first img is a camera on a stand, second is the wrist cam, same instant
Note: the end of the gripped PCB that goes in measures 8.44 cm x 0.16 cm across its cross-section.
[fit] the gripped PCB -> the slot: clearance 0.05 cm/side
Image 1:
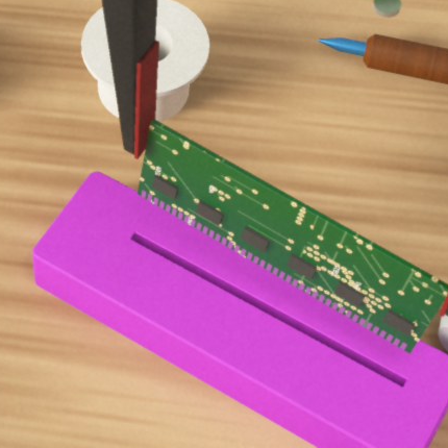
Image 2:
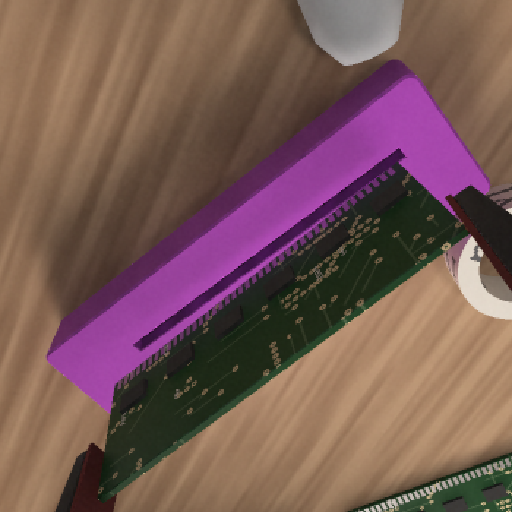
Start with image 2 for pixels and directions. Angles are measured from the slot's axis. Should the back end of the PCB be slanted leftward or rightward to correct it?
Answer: It should be slanted leftward.
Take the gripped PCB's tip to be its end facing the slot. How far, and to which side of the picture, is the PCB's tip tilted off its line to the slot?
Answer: 5° to the left
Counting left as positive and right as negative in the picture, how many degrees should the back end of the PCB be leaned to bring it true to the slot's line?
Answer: 5°
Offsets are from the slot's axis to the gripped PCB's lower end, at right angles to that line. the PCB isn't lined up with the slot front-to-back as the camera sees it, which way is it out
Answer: forward, toward the camera
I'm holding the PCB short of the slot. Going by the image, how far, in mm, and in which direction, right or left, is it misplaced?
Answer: 2.6 mm, left
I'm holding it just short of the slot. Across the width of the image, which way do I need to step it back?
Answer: To the right.
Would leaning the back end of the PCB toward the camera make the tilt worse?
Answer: Yes
